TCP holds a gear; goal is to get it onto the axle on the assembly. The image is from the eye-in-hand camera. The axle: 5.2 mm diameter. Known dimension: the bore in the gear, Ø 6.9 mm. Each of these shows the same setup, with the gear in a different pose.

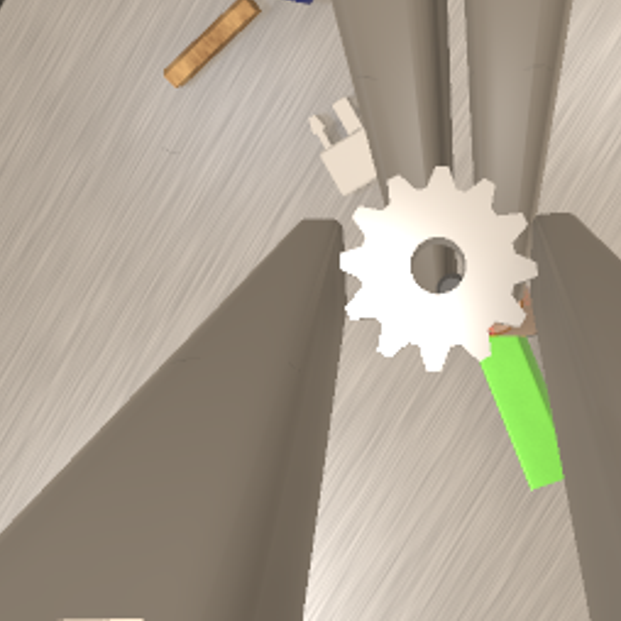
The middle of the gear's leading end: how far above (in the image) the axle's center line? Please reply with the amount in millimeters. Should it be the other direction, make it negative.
+2.0

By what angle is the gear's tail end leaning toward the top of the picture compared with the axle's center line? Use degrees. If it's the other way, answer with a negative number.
-0.1
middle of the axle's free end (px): [452, 290]
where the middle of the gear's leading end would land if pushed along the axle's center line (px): [453, 276]

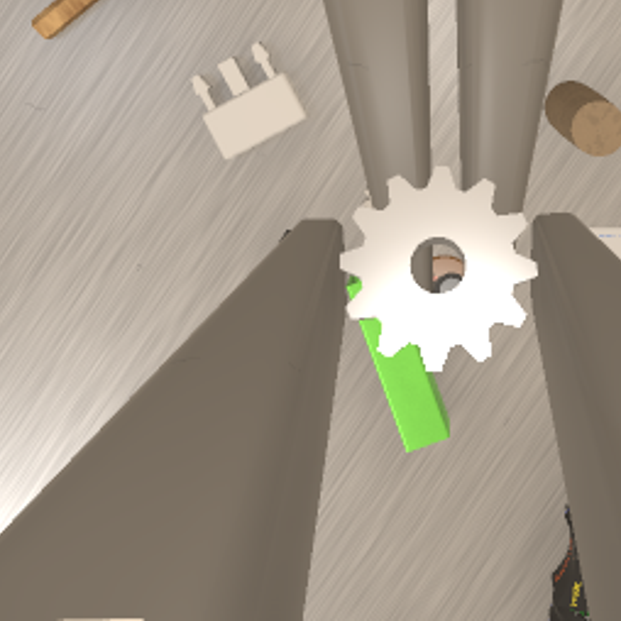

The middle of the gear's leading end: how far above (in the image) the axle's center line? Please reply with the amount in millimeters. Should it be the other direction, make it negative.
+2.7

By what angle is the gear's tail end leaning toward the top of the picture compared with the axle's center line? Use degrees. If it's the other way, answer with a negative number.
+2.7
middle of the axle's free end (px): [452, 291]
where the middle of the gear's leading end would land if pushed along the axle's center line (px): [437, 271]

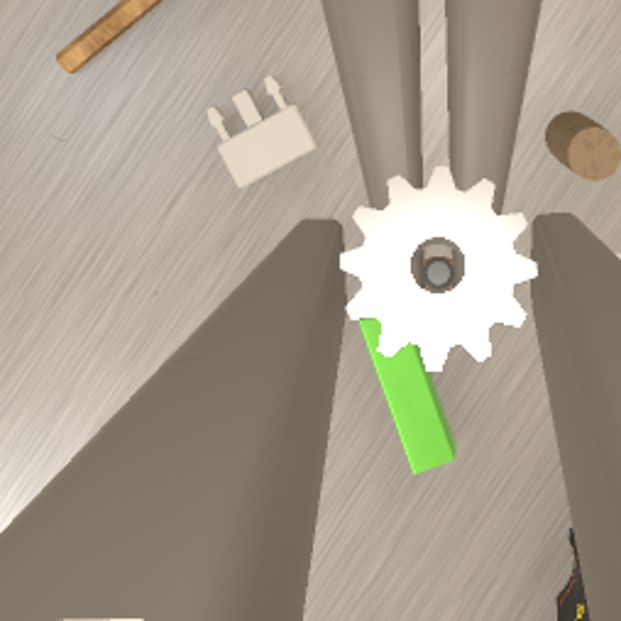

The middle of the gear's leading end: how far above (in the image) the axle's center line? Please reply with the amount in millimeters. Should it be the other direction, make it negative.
-1.2

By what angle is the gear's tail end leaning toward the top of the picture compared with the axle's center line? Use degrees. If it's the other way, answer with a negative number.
0.0
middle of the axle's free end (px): [438, 273]
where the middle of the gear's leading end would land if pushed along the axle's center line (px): [438, 280]

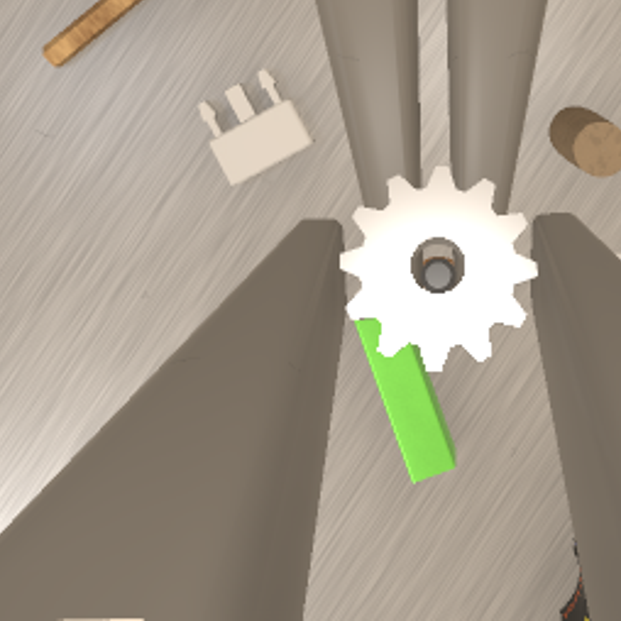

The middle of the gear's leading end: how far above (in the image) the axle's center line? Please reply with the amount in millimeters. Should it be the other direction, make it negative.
0.0

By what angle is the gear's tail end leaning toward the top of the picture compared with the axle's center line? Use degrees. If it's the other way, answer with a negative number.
0.0
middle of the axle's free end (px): [438, 275]
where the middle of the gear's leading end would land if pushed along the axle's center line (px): [438, 275]

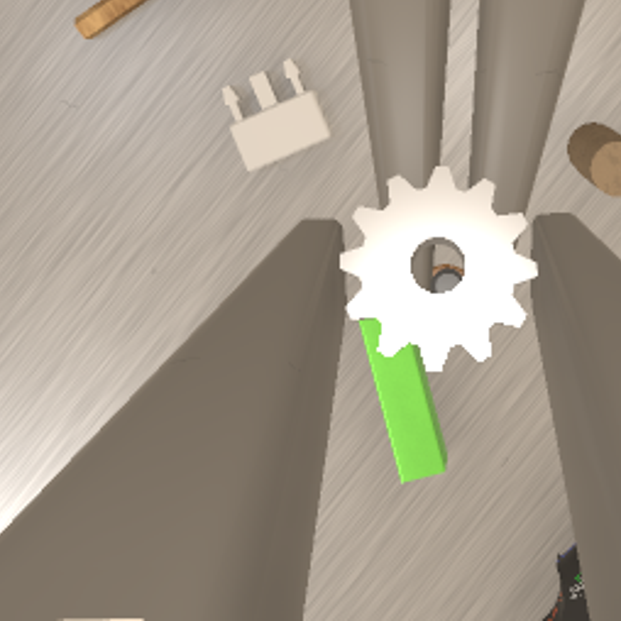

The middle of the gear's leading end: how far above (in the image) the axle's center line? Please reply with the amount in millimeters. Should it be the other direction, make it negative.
+1.4

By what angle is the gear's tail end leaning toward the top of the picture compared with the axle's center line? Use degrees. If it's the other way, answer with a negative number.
0.0
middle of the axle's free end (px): [448, 285]
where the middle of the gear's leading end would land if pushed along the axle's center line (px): [438, 275]

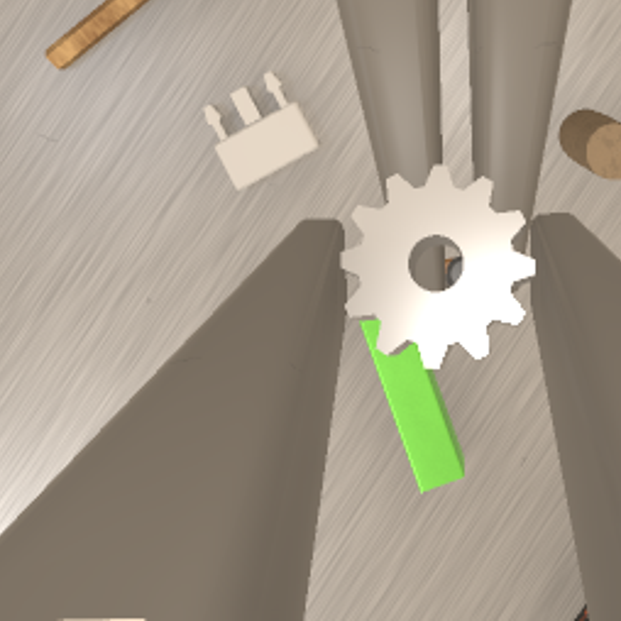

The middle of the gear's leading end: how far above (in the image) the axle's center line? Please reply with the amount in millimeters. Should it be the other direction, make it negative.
0.0

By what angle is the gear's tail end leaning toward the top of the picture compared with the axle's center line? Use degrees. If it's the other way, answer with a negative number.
+1.4
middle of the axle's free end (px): [464, 273]
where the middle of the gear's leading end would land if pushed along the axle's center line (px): [441, 274]

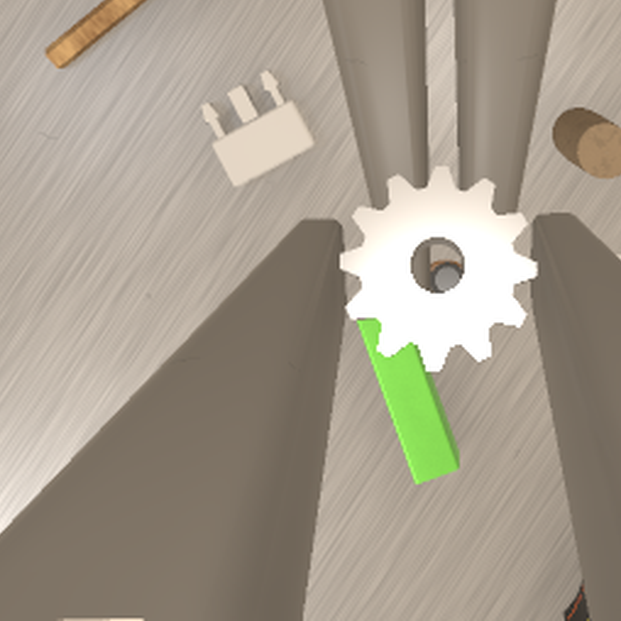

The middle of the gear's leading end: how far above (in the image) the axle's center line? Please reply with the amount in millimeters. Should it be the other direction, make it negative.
+0.6

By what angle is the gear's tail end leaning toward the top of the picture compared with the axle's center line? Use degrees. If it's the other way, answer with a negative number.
+0.3
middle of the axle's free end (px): [447, 279]
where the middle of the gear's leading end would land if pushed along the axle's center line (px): [438, 275]

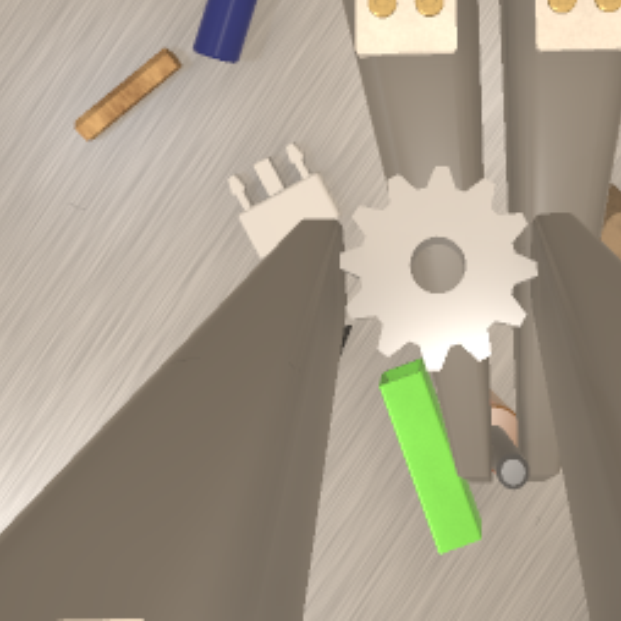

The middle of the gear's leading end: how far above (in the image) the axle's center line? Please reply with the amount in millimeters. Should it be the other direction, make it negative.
+28.1

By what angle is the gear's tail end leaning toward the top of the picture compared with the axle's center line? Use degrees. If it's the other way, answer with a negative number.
0.0
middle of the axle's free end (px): [513, 471]
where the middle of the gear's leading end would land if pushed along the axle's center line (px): [438, 282]
